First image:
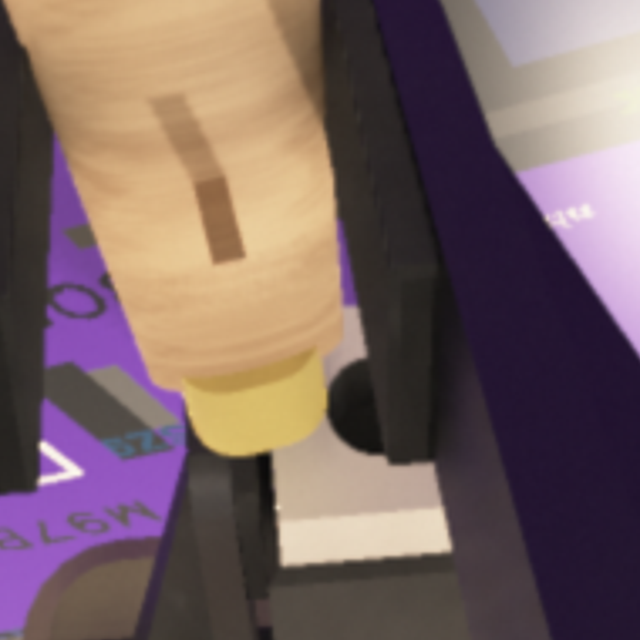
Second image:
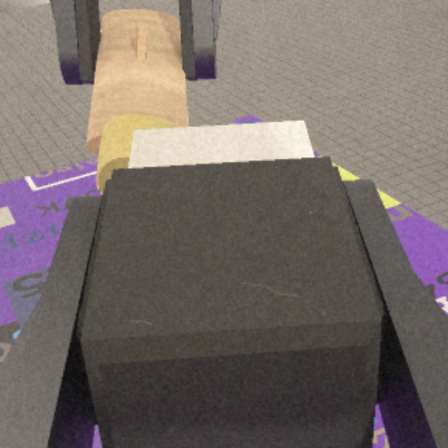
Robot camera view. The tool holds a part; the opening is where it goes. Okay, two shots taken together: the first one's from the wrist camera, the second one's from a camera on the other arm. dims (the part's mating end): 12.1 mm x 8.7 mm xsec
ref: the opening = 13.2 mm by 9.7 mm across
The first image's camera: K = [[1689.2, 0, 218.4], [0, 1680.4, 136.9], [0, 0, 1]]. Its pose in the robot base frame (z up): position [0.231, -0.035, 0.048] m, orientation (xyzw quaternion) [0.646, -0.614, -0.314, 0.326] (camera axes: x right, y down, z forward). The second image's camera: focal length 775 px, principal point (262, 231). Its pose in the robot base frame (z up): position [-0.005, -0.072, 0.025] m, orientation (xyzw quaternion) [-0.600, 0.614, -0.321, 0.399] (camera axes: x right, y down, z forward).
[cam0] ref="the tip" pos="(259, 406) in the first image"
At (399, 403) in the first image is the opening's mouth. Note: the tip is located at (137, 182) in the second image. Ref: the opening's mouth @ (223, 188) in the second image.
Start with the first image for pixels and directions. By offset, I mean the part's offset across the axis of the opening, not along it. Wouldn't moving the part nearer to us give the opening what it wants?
No
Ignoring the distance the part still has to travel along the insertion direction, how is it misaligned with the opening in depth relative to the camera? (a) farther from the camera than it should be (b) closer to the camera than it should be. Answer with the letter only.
b
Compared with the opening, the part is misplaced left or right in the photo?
Left
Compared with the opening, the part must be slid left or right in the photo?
Right
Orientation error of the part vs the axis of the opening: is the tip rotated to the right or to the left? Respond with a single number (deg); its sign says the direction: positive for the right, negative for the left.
2.8
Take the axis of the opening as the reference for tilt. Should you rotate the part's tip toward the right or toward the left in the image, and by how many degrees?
Toward the left, 2.8°
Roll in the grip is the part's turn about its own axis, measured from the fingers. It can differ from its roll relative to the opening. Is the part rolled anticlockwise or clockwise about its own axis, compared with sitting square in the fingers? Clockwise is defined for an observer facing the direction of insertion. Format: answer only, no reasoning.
anticlockwise
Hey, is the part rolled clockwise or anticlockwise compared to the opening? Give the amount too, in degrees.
anticlockwise, 8.3°
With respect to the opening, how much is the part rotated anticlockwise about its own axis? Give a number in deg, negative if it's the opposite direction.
8.3
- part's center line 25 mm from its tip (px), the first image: (230, 281)
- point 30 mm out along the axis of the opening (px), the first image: (412, 248)
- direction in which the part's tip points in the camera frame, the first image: [0.11, 0.52, 0.85]
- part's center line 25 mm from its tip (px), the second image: (139, 113)
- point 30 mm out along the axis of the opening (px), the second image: (218, 104)
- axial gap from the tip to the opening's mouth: 2.7 mm
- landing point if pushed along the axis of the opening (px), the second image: (136, 191)
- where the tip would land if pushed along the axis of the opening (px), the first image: (260, 418)
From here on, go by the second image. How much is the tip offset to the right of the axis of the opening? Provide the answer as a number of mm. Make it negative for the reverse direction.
-12.4
